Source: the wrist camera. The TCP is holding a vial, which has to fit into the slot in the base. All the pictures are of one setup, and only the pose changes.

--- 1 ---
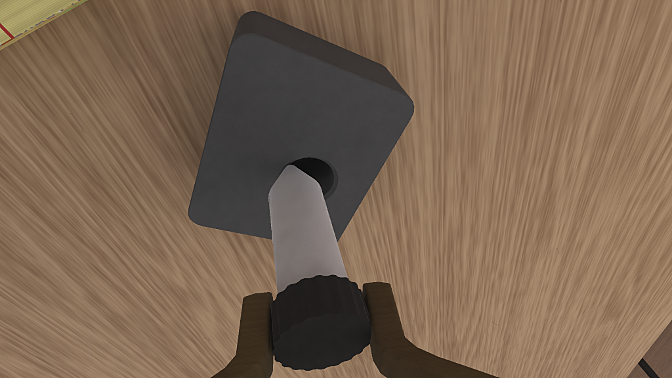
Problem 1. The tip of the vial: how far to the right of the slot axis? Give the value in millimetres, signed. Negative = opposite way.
-7.3
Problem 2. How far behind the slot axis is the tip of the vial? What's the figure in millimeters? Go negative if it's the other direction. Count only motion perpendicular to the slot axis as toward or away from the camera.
-8.1
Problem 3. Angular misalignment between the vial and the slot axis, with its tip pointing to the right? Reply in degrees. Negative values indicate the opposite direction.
-4

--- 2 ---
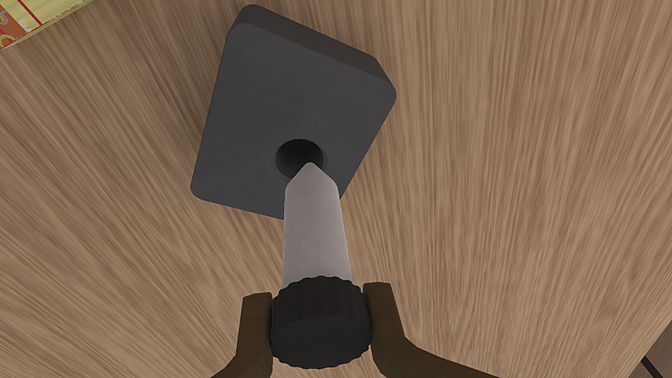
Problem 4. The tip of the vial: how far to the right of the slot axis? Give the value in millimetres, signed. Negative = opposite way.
+4.7
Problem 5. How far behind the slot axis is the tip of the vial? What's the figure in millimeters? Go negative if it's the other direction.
-9.0
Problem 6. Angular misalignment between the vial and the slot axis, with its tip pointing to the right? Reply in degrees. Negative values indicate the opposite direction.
0

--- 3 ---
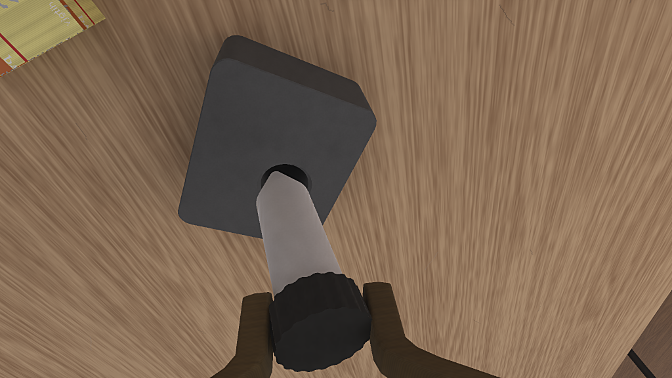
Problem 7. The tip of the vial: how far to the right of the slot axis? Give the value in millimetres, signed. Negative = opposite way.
-4.2
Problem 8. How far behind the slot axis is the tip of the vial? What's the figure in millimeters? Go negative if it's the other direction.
-18.1
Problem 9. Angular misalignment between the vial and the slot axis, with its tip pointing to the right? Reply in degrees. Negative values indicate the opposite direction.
-9

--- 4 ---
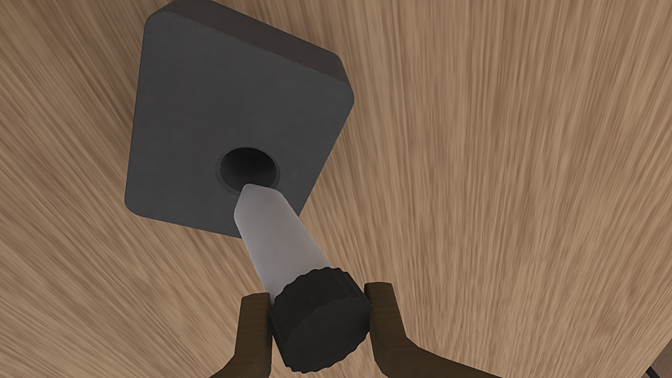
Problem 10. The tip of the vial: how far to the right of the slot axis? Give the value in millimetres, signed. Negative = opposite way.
+1.3
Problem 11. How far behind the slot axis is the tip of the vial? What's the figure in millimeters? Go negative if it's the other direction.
+5.3
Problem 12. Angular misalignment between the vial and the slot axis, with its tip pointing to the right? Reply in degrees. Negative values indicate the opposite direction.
-19
